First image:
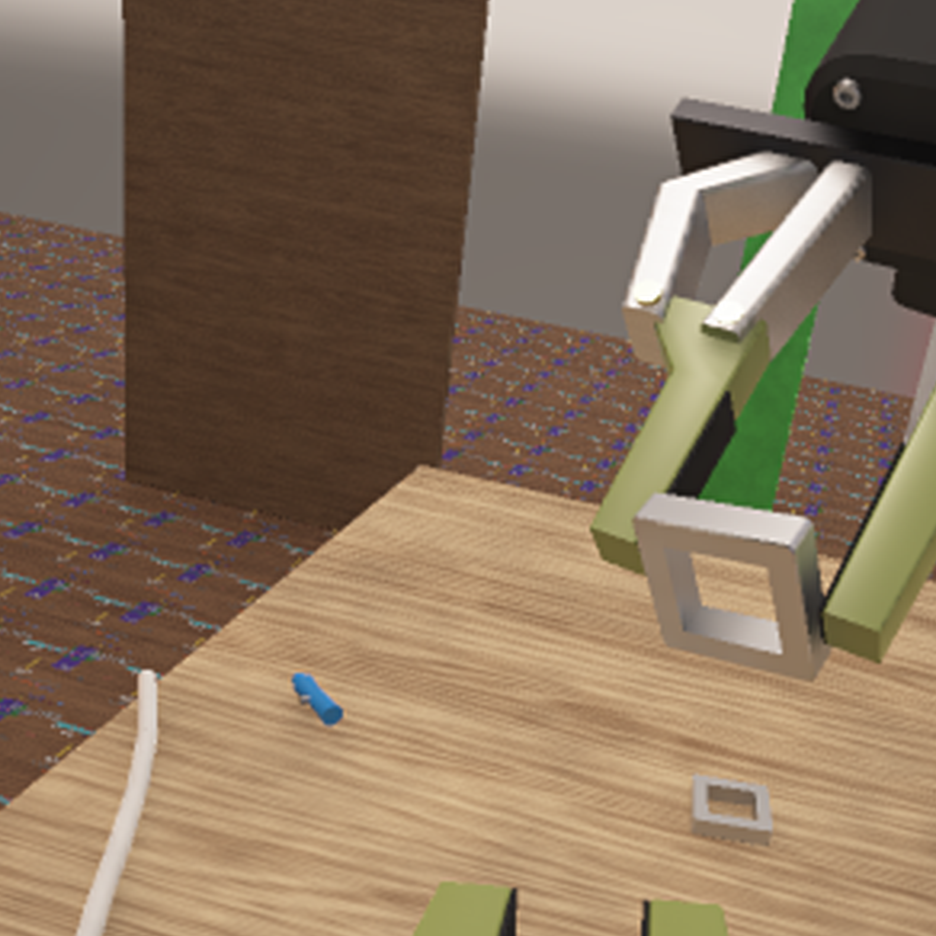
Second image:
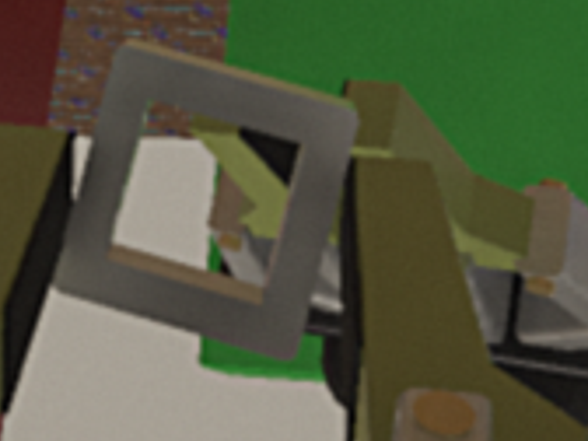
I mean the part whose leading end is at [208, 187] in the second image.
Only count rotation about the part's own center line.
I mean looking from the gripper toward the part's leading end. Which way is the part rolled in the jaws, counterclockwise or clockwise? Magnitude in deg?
clockwise, 11°
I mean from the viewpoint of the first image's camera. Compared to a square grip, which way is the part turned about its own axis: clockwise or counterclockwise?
counterclockwise
